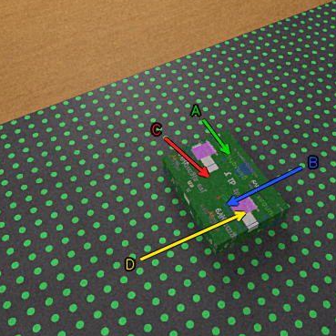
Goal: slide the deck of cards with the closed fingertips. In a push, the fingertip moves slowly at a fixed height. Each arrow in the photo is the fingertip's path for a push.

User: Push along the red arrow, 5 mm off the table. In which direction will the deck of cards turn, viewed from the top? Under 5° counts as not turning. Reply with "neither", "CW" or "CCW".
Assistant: neither
